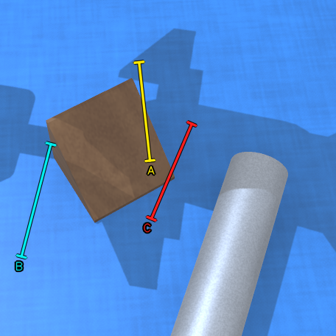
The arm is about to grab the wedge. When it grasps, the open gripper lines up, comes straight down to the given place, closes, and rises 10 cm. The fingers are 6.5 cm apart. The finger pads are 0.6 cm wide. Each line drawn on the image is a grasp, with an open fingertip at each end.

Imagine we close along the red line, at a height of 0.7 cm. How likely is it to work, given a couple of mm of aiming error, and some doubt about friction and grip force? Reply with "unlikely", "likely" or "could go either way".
unlikely
